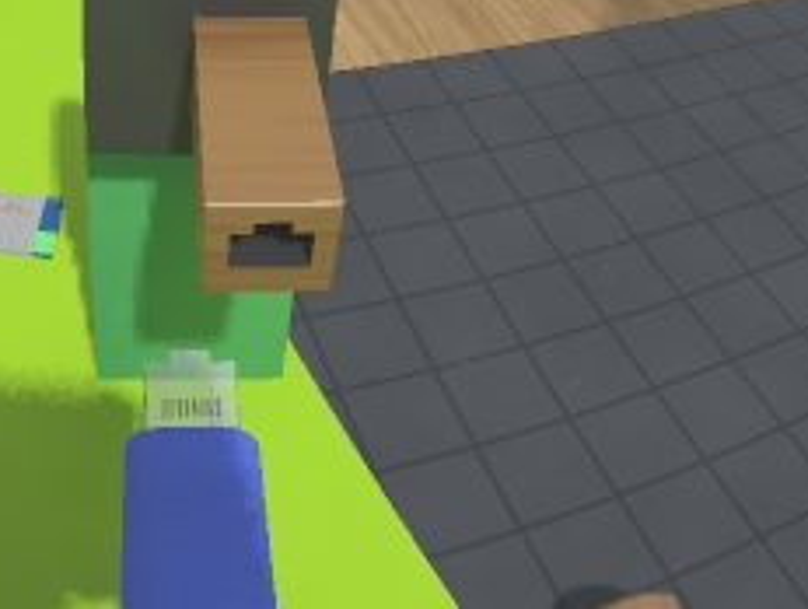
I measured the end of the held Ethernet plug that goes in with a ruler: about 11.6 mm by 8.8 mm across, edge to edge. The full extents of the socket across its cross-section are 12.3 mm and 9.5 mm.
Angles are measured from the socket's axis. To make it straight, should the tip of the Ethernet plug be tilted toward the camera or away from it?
The tip should be tilted 10° toward the camera.
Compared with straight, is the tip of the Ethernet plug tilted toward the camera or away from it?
The tip is tilted 10° away from the camera.
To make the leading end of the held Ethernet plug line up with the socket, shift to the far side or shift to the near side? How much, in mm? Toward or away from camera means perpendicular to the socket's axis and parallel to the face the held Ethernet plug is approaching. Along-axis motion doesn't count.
0 mm
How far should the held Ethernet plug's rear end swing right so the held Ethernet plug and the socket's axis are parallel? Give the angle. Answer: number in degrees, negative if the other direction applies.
0
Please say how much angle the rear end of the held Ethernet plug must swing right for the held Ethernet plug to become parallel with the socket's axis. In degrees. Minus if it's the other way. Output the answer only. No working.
0
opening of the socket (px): (270, 251)
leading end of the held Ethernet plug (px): (190, 378)
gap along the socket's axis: 23 mm
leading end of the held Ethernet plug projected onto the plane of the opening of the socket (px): (184, 255)
